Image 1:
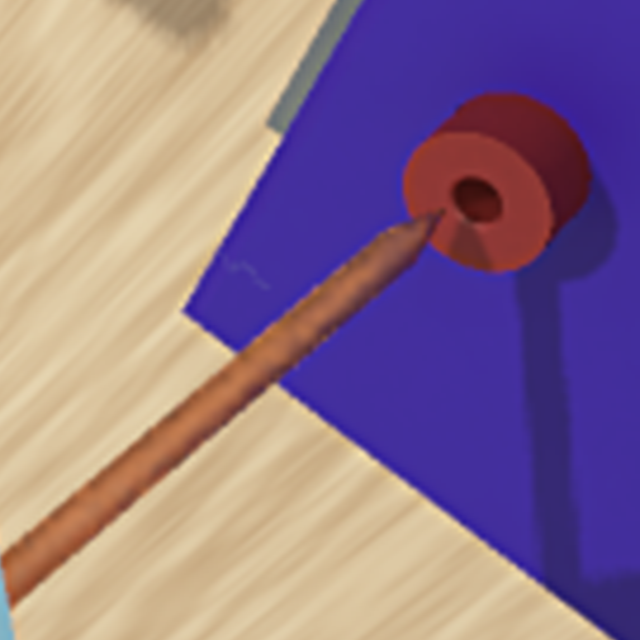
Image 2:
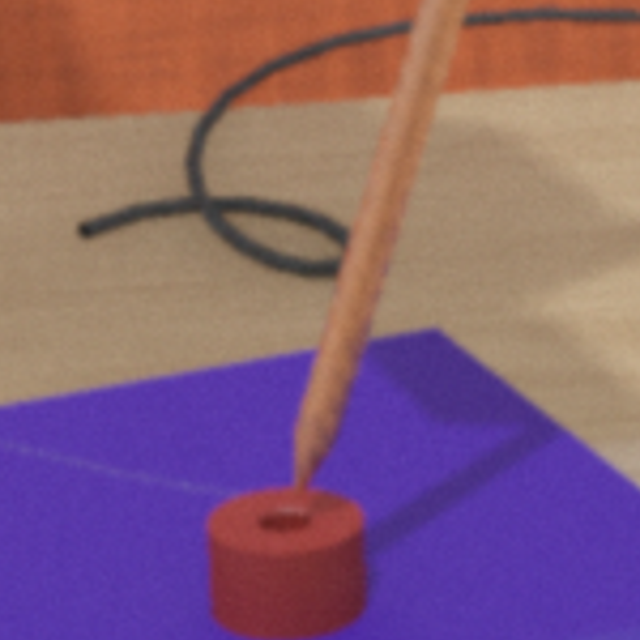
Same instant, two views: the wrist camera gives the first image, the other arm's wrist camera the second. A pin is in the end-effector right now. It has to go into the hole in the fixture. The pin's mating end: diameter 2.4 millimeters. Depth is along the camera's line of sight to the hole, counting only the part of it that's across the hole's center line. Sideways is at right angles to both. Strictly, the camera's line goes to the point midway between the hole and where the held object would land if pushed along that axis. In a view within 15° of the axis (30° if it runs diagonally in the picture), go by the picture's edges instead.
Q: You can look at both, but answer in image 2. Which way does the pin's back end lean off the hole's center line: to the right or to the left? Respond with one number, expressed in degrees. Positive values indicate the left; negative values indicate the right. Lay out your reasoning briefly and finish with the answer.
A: Leading end at (298, 495)
20 mm back along its center line: (401, 146)
If it were straight, that would be at (282, 133)
The difference has a component of 118.5 px to the right
At about 19.17 px/mm, that's 118.5 / 19.17 = 6.2 mm
Its back end leans asin(6.2 / 20) = 18° that way, so its leading end points to the left
Answer: -18
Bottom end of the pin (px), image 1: (442, 210)
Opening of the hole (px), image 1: (476, 202)
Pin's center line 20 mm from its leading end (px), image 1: (187, 427)
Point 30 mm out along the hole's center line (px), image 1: (191, 490)
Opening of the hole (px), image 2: (285, 519)
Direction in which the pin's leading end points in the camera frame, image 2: [-0.27, 0.95, 0.15]
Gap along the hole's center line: 1.7 mm
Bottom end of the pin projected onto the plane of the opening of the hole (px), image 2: (299, 525)
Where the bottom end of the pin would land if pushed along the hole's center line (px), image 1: (456, 196)
